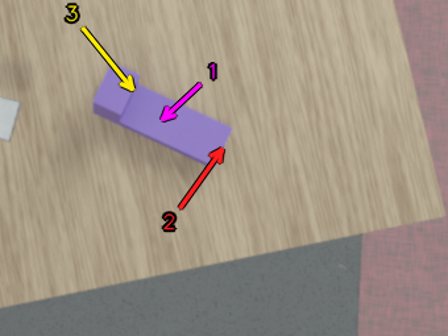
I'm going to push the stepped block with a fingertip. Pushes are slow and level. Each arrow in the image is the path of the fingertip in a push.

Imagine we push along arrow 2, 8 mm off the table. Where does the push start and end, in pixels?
From (180, 207) to (221, 150)

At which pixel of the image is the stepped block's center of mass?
(147, 111)

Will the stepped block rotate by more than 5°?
Yes.
